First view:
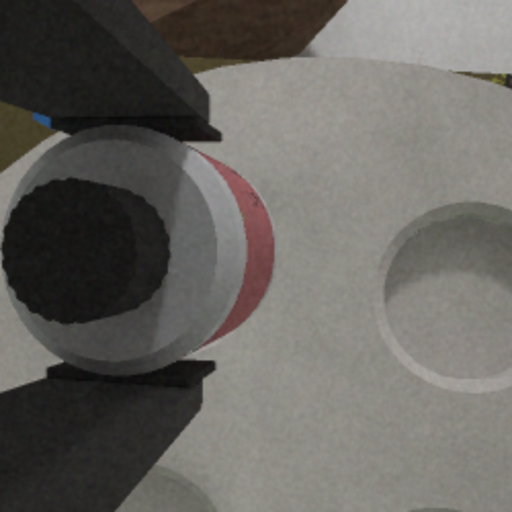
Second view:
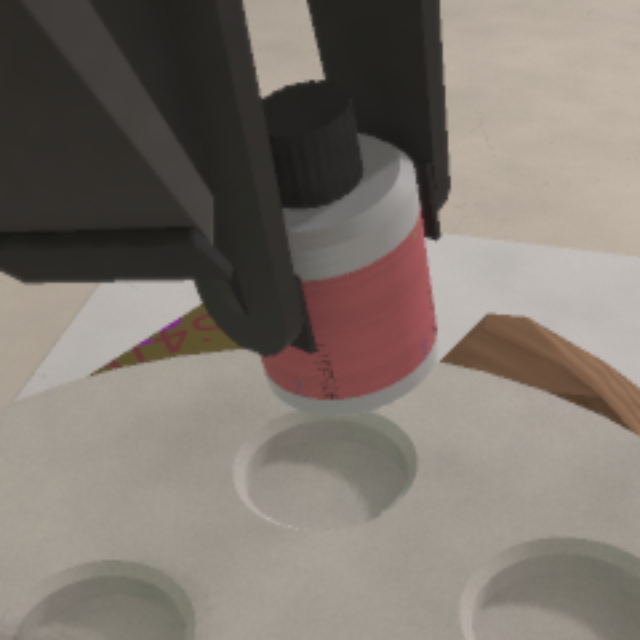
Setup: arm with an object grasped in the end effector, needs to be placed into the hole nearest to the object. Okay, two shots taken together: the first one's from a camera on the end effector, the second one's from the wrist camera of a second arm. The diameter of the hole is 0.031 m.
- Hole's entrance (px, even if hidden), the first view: (173, 266)
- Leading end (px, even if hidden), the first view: (187, 250)
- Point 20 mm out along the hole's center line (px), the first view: (148, 257)
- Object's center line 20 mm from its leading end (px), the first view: (150, 250)
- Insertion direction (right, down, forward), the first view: [0.17, 0.07, 0.98]
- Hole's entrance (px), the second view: (324, 465)
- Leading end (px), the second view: (352, 364)
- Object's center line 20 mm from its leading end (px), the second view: (332, 268)
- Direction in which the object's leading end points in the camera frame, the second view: [0.25, 0.65, 0.72]
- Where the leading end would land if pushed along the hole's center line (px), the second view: (360, 479)
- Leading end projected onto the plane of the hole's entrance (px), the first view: (214, 263)

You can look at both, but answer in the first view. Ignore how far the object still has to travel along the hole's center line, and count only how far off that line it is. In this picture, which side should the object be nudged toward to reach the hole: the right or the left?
It should be nudged toward the left.

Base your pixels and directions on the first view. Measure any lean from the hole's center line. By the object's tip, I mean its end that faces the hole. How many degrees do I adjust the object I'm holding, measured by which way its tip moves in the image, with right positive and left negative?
-4°

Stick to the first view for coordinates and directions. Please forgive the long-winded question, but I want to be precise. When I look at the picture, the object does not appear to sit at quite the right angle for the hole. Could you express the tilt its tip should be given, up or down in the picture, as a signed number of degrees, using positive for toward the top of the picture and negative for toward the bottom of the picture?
-5°

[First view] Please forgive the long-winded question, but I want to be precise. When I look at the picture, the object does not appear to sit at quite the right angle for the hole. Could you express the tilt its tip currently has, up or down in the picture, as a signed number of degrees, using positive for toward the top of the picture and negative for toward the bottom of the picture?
+5°

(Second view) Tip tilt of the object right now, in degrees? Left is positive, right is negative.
-6°
